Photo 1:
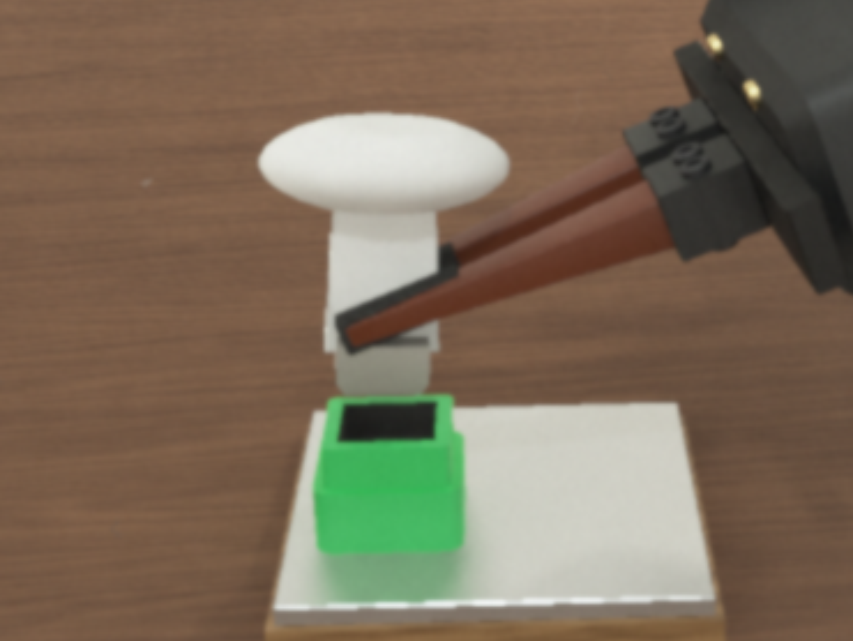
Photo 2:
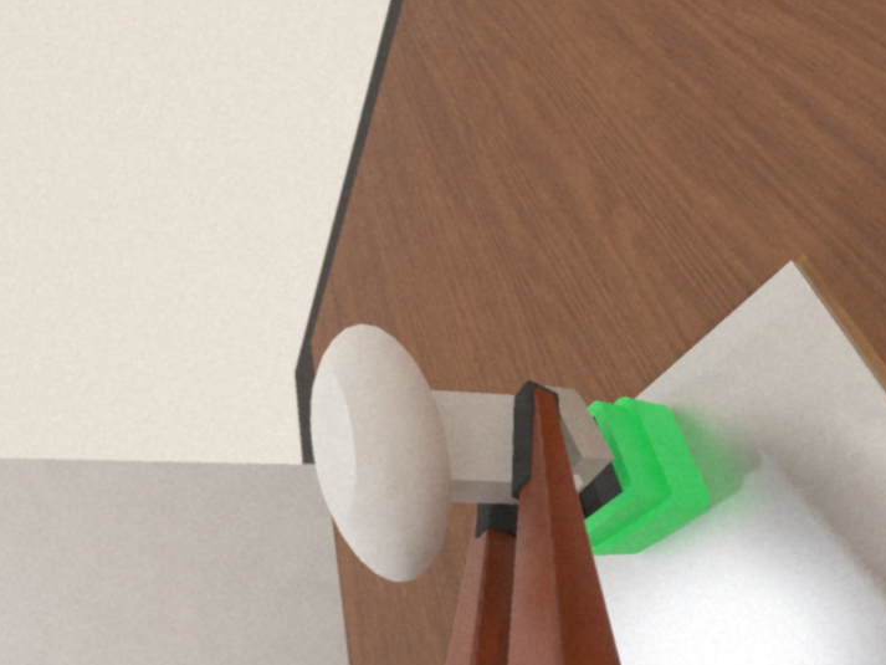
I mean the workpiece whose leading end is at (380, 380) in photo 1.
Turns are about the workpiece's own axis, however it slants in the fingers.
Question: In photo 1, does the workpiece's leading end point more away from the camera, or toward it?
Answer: away
